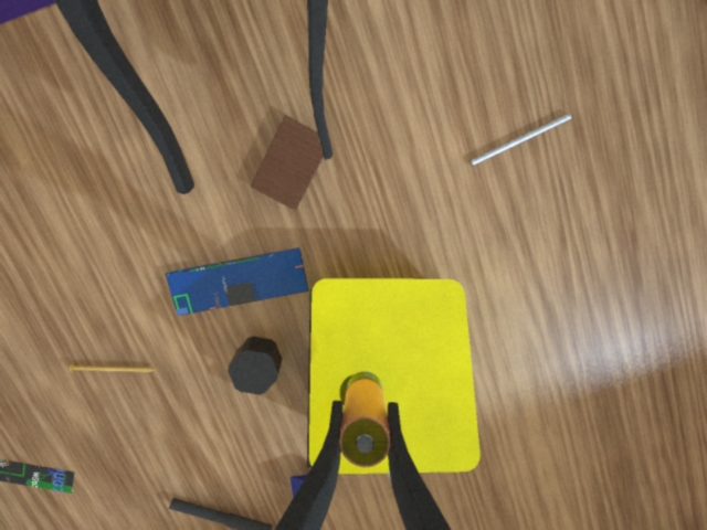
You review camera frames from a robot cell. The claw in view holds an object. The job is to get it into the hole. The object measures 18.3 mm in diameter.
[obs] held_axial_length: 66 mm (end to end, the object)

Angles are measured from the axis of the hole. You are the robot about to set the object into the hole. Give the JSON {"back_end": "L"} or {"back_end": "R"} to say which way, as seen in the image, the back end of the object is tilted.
{"back_end": "L"}

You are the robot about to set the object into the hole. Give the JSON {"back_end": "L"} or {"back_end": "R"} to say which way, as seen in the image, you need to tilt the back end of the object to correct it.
{"back_end": "R"}

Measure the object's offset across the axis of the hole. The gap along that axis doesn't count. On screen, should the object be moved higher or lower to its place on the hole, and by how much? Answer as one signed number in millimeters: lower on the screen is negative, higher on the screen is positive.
-1.9 mm

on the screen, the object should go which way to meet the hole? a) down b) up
a

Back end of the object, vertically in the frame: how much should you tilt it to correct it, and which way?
17°, up

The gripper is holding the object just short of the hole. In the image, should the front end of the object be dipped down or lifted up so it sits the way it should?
down

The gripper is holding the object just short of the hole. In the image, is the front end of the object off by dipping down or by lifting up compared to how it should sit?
up

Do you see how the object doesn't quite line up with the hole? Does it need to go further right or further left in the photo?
It needs to go further left.
